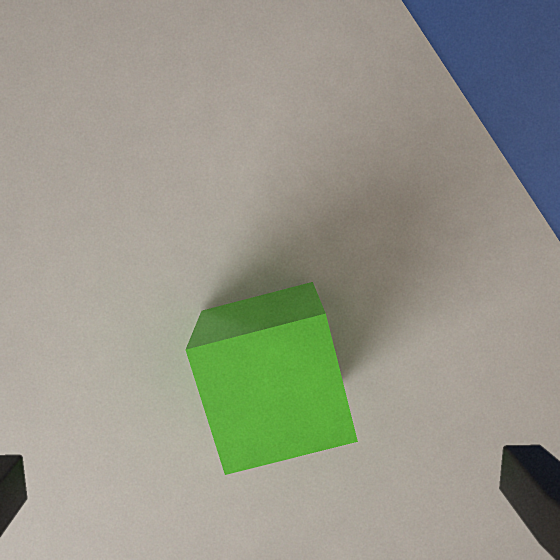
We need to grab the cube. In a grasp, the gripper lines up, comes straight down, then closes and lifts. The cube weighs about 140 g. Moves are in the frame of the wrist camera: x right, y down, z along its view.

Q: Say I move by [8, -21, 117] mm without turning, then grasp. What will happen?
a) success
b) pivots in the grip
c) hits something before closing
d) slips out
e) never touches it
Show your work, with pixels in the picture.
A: Open fingertips: [178, 323] and [405, 320]
Their height above the table: 32 mm
Way in: clear.
The fingers overlap it by 23 mm from their tips.
Width at the pads: 54 mm
Once gripped, the pads press on it head-on.
Weight: about 140 g
Center of mass: [272, 370], 24 mm horizontally from the middle of where it's gripped
The pads can hold that.
Answer: a
